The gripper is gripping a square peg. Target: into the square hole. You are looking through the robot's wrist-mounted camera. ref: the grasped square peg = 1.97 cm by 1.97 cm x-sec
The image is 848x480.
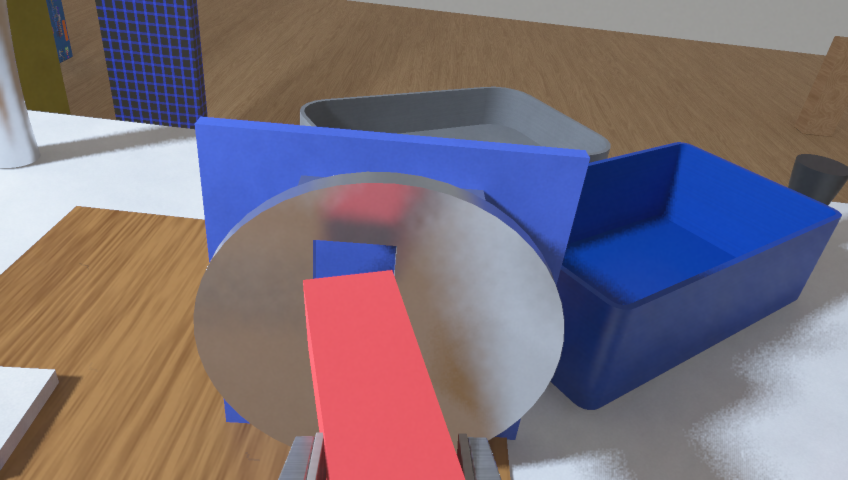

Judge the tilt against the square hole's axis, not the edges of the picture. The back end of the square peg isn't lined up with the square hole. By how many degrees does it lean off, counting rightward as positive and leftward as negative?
+13°
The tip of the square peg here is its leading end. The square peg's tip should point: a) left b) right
b
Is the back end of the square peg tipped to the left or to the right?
right
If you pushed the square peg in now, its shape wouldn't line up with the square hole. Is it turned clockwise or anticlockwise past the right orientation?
It's turned anticlockwise past it.
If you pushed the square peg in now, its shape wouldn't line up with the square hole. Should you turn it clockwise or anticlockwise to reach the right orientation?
Turn it clockwise.
